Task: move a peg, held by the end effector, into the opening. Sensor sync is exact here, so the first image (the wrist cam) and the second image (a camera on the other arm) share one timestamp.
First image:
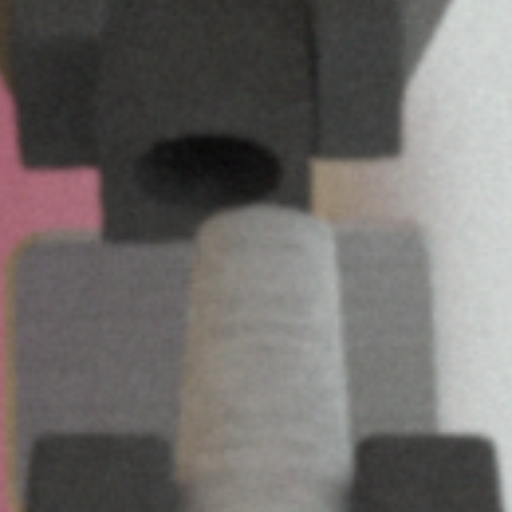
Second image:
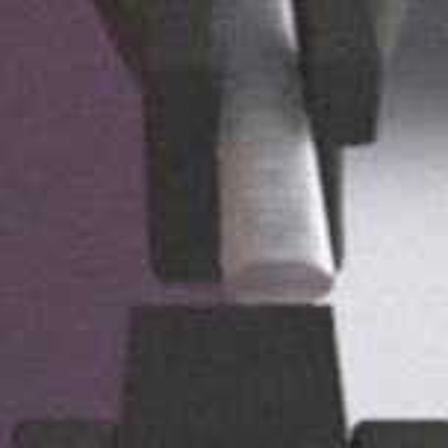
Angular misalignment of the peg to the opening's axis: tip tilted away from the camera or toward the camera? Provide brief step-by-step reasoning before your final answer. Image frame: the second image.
Tip at (279, 285)
50 mm back along its center line: (252, 24)
If it were straight, that would be at (261, 10)
The difference has a component of 12.8 px away from the camera
At about 7.94 px/mm, that's 12.8 / 7.94 = 1.6 mm
Its back end leans asin(1.6 / 50) = 2° that way, so its tip points toward the camera
Final answer: toward
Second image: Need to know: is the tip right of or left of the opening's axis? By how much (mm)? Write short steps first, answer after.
Tip at (279, 285), opening at (231, 360)
Gap along the axis ≈ 8.0 mm
Pushed straight in, it lands at (284, 351)
Its miss has a component of 52.7 px right
Scale that way ≈ 13.43 px/mm
Offset = 52.7 / 13.43 = 3.9 mm
Final answer: right, 3.9 mm
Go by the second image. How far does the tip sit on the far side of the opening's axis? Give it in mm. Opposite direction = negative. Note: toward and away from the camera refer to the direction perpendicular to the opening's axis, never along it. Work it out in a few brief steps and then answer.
Tip at (279, 285), opening at (231, 360)
Gap along the axis ≈ 8.0 mm
Pushed straight in, it lands at (284, 351)
Its miss has a component of 6.8 px toward the camera
Scale that way ≈ 10.36 px/mm
Offset = 6.8 / 10.36 = 0.7 mm
Final answer: -0.7
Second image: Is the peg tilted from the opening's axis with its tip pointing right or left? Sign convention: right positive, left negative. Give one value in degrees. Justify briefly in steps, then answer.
Tip at (279, 285)
50 mm back along its center line: (252, 24)
If it were straight, that would be at (261, 10)
The difference has a component of 9.1 px left
At about 8.83 px/mm, that's 9.1 / 8.83 = 1.0 mm
Its back end leans asin(1.0 / 50) = 1° that way, so its tip points right
Final answer: +1
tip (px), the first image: (264, 239)
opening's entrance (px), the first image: (205, 174)
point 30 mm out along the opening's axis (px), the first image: (198, 432)
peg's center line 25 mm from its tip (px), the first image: (264, 464)
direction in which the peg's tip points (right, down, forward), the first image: [0.00, -0.32, 0.95]
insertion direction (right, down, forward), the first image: [-0.02, -0.36, 0.93]
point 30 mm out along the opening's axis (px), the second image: (228, 148)
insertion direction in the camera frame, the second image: [0.01, 0.49, -0.87]
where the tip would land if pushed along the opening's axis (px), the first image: (262, 183)
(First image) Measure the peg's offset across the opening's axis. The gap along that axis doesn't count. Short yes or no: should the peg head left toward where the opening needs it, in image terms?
Yes
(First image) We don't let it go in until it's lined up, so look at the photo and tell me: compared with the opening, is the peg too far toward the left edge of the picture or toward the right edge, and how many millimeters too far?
Toward the right edge, 3.9 mm
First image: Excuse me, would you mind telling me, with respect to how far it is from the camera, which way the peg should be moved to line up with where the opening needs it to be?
Nearer the camera
